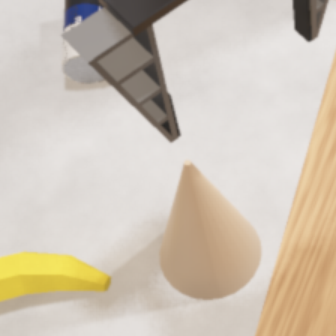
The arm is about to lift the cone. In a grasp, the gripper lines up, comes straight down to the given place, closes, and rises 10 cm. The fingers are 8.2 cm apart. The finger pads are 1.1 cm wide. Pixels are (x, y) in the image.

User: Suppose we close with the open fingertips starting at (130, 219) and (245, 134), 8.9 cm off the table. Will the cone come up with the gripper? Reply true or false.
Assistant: true
